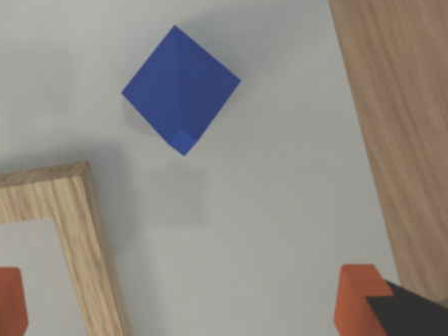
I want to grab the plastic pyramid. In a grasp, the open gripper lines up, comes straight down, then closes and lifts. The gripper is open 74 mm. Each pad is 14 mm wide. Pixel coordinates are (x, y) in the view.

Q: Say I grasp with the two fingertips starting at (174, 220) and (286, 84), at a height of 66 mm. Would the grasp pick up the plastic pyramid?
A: No.
